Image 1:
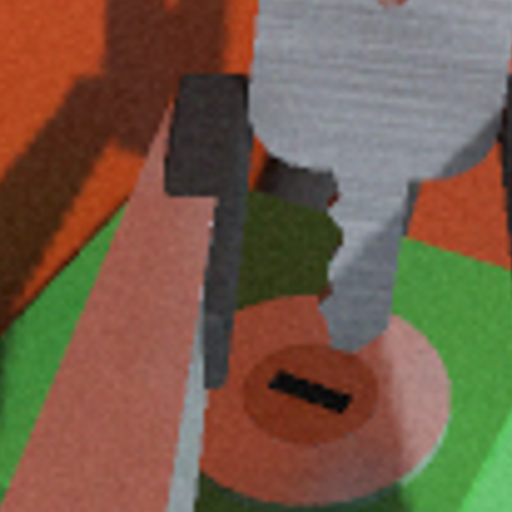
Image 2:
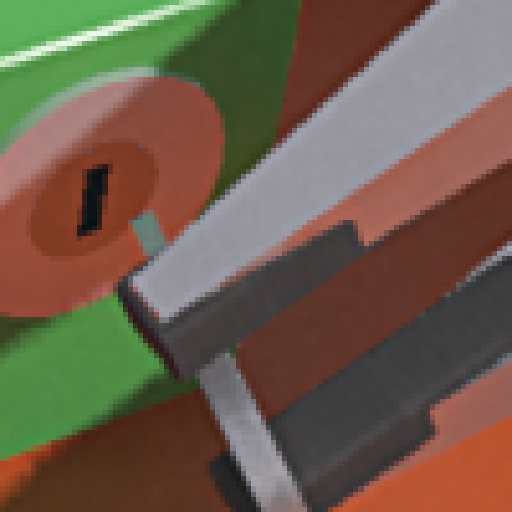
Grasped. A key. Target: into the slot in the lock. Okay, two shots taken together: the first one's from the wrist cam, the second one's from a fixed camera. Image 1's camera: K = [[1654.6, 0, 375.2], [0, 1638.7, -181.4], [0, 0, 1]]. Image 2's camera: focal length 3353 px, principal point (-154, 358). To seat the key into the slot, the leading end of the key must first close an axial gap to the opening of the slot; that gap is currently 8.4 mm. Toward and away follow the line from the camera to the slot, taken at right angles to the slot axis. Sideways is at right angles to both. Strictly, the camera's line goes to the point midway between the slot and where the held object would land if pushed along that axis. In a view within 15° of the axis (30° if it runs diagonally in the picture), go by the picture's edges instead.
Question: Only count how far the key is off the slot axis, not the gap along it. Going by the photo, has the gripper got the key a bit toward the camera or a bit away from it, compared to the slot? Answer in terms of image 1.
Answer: A bit toward the camera, 2 mm.
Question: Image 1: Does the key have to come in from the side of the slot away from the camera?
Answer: No
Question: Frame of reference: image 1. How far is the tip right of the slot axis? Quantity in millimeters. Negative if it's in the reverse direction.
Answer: 4
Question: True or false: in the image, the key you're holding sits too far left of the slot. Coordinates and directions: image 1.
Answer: False
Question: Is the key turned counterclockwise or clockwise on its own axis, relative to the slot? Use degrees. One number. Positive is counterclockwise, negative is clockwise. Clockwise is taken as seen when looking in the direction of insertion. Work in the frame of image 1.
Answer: 25
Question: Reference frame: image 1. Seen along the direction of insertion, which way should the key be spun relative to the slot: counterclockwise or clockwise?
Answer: It should be spun clockwise.
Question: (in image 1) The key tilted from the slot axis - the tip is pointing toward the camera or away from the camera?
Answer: Toward
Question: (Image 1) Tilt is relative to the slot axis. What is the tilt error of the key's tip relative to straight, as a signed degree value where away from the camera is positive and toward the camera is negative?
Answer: -11°
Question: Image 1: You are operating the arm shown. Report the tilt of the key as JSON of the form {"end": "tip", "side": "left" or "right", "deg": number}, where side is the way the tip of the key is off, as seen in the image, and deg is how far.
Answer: {"end": "tip", "side": "left", "deg": 7}
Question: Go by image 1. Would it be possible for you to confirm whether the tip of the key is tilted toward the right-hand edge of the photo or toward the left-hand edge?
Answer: It is tilted toward the left-hand edge.
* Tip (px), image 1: (343, 344)
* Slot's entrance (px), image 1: (310, 392)
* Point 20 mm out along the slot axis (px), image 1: (306, 243)
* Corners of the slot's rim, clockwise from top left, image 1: (278, 370), (354, 396), (342, 415), (266, 387)
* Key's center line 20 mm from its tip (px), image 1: (366, 168)
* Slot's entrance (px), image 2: (93, 200)
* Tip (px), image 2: (145, 223)
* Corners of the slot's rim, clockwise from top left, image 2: (85, 169), (110, 161), (100, 229), (76, 238)
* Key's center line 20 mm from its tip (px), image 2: (217, 369)
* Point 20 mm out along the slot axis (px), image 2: (203, 334)
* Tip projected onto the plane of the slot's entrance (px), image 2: (98, 167)
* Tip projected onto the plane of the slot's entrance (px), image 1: (344, 405)
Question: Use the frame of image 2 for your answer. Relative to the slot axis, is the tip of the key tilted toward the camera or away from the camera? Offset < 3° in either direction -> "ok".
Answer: Away
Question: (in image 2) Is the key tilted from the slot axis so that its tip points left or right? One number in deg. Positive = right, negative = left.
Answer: 10
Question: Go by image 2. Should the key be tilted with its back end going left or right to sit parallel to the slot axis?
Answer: Right
